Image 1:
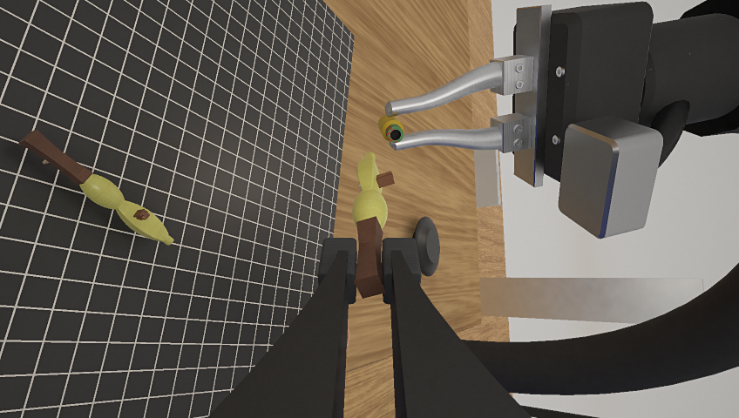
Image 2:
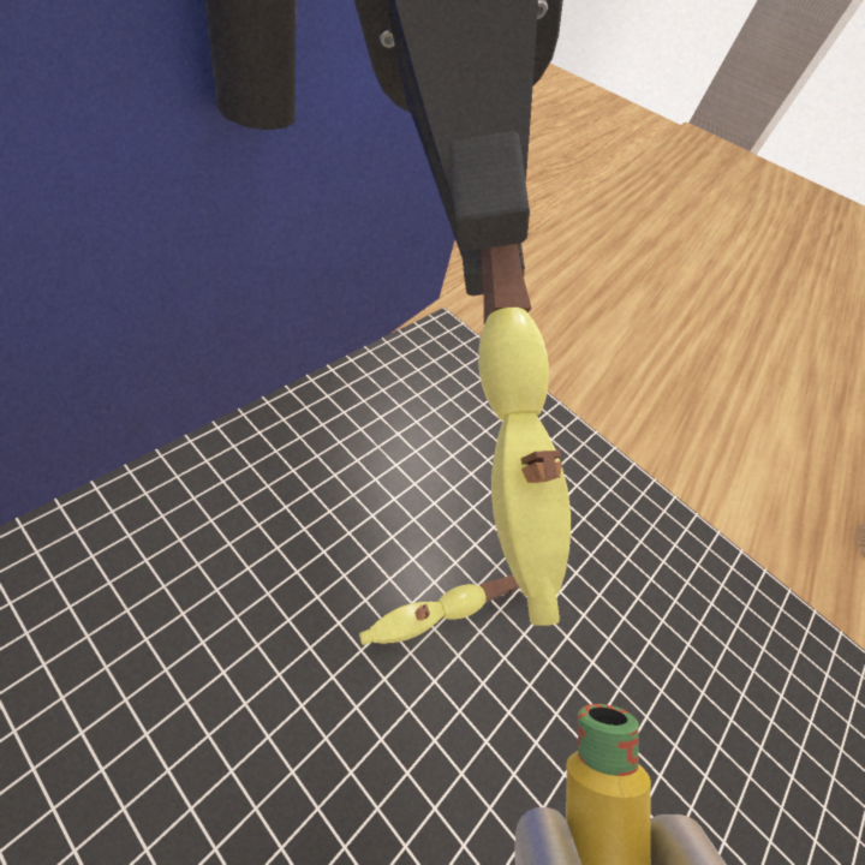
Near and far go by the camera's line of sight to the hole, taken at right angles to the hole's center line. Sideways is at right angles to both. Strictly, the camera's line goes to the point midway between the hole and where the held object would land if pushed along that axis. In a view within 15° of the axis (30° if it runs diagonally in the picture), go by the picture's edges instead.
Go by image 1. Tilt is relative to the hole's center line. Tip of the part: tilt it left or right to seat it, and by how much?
Left by 10°
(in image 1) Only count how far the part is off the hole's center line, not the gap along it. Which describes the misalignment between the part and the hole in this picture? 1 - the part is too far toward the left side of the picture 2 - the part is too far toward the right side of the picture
1
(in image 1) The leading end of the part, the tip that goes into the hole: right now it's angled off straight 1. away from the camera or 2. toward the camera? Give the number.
2
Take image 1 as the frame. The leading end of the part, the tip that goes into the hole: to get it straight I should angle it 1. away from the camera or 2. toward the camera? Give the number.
1
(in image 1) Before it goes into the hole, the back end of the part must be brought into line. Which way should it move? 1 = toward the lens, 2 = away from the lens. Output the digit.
1
